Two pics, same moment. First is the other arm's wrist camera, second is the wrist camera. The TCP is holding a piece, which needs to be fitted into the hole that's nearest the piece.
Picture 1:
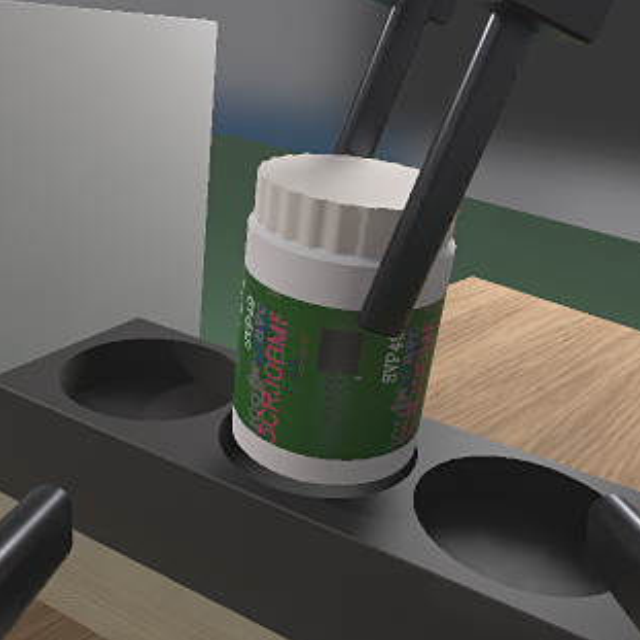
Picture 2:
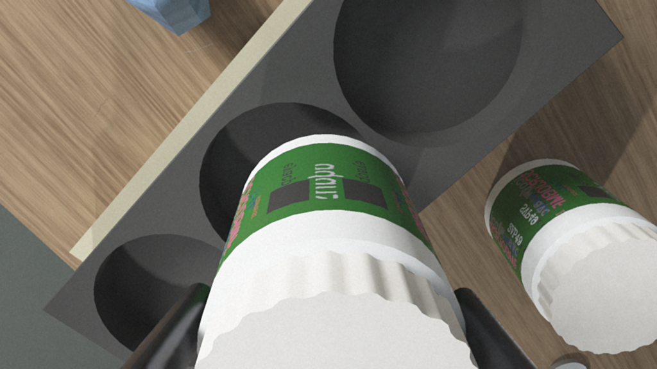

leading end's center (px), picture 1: (323, 433)
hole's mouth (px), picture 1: (318, 438)
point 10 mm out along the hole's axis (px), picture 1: (322, 411)
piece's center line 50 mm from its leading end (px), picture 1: (344, 282)
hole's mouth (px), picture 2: (290, 192)
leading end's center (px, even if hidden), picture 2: (324, 211)
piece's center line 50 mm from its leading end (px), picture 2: (330, 306)
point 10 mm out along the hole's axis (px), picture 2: (288, 204)
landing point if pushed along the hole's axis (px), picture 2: (325, 200)
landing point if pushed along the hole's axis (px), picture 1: (319, 459)
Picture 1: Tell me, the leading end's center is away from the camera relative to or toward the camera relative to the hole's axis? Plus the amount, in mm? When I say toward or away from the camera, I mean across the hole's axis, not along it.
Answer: toward, 12.4 mm
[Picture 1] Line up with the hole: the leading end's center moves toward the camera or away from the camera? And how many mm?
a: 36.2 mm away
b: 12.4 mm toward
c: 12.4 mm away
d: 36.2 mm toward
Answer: c
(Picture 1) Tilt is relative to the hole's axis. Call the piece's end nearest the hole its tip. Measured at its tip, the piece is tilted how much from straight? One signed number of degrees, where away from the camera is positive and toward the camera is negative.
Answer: +2.4°
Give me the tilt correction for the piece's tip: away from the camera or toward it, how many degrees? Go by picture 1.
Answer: Toward the camera, 2.4°
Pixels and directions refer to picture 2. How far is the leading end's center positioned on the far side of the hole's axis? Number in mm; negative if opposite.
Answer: 1.4
